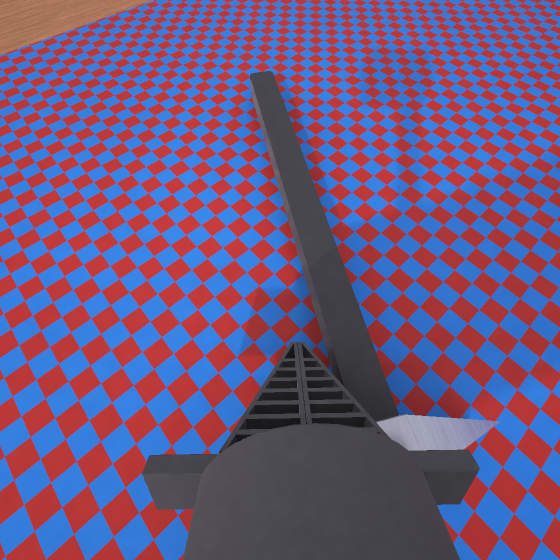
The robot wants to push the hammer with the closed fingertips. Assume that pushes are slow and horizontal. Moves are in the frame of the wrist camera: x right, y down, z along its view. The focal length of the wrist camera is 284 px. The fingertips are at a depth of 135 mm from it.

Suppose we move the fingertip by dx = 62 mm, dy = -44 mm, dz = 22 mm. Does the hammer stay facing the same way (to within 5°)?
No.

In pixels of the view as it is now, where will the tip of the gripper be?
(406, 261)

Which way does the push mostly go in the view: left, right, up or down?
right

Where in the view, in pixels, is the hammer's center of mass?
(358, 389)

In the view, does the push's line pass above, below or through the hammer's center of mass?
Above it
